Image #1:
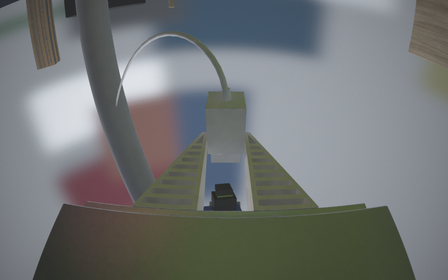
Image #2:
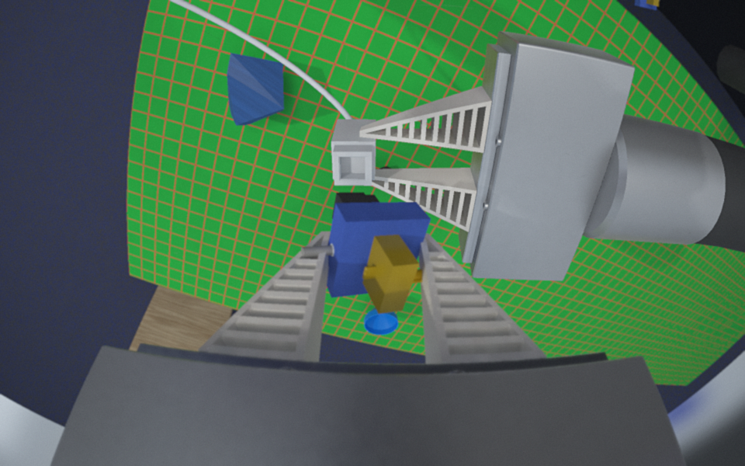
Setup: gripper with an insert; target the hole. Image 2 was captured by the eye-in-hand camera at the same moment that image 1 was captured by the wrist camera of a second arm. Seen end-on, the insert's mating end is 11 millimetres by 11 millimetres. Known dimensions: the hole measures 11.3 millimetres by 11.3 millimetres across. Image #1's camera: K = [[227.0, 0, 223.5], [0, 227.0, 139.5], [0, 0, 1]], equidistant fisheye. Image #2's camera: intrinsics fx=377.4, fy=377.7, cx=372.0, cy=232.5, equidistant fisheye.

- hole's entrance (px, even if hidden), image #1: [225, 153]
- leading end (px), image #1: [223, 186]
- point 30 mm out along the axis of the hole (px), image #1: [225, 186]
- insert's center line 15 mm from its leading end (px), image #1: [223, 204]
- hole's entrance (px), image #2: [352, 168]
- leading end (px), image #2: [347, 204]
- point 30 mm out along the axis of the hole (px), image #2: [347, 205]
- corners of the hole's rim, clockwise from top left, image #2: [339, 157], [365, 157], [365, 179], [340, 179]
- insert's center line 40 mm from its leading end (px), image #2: [388, 273]
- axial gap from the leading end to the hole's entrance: 31 mm
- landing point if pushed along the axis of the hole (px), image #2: [352, 166]
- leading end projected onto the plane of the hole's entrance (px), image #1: [223, 153]

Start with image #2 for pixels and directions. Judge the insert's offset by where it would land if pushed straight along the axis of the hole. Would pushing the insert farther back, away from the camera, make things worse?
No

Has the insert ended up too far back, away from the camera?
No

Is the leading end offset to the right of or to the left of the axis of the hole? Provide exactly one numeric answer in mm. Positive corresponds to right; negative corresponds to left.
0

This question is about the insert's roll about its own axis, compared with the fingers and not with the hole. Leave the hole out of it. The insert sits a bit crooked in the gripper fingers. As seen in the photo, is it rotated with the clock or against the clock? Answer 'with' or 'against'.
with

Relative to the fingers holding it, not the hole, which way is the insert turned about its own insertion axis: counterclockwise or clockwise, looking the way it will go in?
Clockwise

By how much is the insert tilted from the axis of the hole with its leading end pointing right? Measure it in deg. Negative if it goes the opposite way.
-22

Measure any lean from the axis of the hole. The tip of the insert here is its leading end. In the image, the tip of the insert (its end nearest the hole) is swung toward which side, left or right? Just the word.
left

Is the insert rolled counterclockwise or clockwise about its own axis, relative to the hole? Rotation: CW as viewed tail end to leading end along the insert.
clockwise

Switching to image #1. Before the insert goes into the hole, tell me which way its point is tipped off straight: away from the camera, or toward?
Away

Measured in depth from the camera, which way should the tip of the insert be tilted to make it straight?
Toward the camera
